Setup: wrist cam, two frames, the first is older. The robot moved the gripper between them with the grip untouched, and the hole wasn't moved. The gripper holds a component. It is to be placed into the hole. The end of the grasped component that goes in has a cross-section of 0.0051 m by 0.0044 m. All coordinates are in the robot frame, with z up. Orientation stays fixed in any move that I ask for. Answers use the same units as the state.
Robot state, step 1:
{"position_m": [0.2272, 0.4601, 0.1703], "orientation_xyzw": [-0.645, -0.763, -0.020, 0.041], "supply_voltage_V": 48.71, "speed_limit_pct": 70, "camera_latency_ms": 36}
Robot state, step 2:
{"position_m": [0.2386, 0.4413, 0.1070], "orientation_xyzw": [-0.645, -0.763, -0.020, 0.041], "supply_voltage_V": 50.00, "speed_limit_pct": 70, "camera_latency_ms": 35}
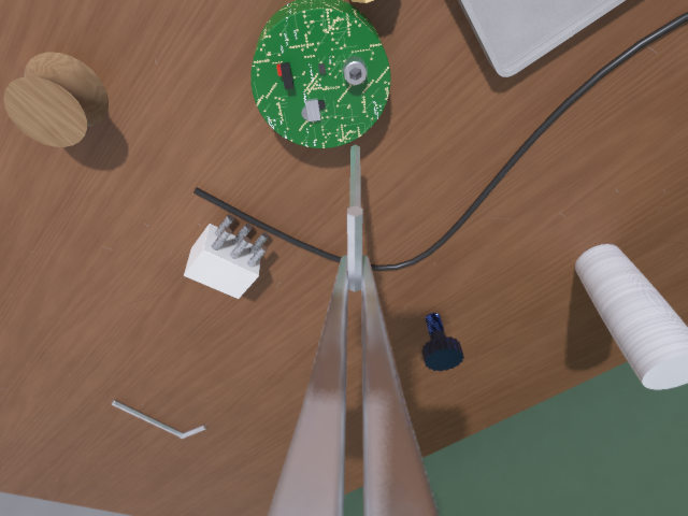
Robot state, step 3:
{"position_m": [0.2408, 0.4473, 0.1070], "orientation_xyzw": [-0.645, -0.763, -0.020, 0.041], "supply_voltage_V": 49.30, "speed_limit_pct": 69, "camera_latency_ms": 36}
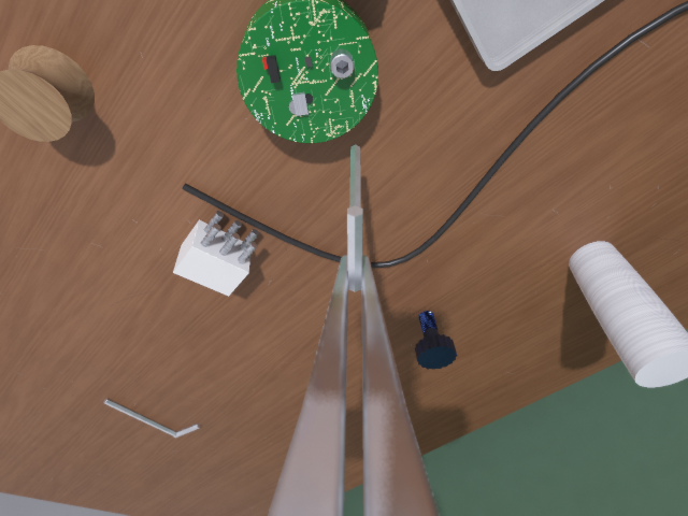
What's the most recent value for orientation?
[-0.645, -0.763, -0.020, 0.041]
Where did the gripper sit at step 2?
[0.2386, 0.4413, 0.1070]
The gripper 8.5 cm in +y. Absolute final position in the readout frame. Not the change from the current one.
[0.2408, 0.5323, 0.1070]
